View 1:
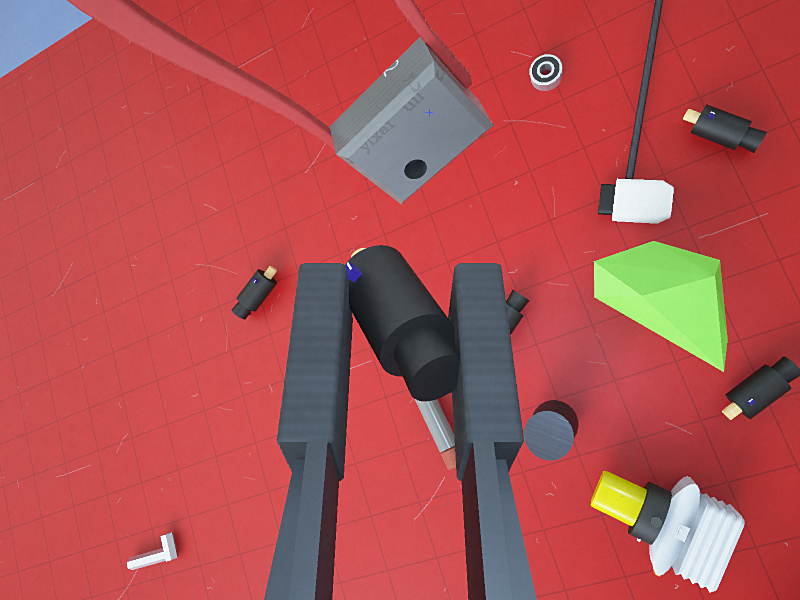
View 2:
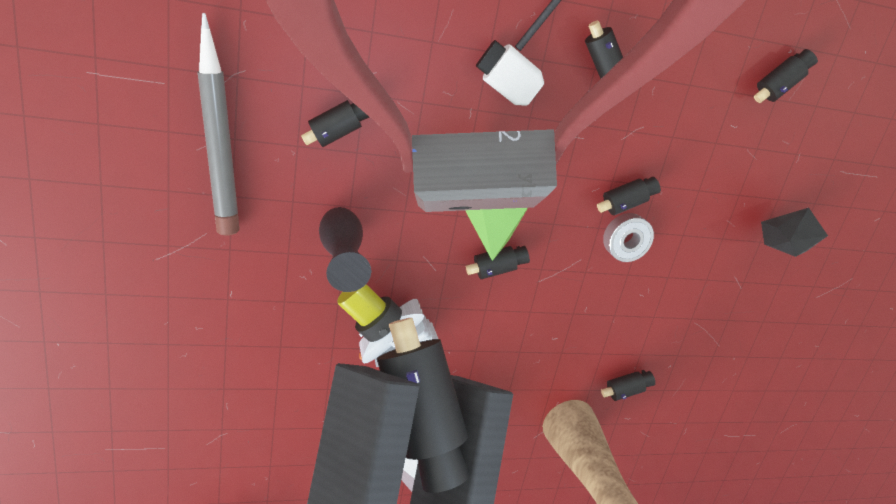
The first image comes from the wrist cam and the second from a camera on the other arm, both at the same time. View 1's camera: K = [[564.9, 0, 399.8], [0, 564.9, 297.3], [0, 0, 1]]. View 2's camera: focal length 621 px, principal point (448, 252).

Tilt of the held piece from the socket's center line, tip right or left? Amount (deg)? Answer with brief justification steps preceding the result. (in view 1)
Tip at (361, 258)
30 mm back along its center line: (412, 338)
If it were straight, that would be at (384, 356)
The difference has a component of 32.5 px right
At about 4.81 px/mm, that's 32.5 / 4.81 = 6.8 mm
Its back end leans asin(6.8 / 30) = 13° that way, so its tip points left
Answer: 13° left
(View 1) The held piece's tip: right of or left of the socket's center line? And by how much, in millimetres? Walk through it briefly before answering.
Tip at (361, 258), socket at (415, 169)
Gap along the axis ≈ 29.2 mm
Pushed straight in, it lands at (344, 185)
Its miss has a component of 72.5 px left
Scale that way ≈ 3.6 px/mm
Offset = 72.5 / 3.6 = 20.1 mm
Answer: 20.1 mm left
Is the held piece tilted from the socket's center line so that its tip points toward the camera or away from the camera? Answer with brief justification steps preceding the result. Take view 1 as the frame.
If it were straight, the held piece would be seen about 45° from end-on
It's seen about 41° from end-on
Its back end leans 45 - 41 = 4° toward the camera, so its tip points away from the camera
Answer: Away
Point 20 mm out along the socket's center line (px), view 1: (433, 215)
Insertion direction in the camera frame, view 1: [-0.20, -0.73, 0.65]
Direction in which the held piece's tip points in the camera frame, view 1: [-0.40, -0.60, 0.69]
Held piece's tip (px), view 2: (400, 320)
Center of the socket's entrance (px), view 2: (460, 208)
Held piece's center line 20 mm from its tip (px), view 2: (422, 397)
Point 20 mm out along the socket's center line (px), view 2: (463, 281)
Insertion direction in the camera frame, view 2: [-0.04, -1.00, 0.05]
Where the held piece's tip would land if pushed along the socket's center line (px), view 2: (396, 205)
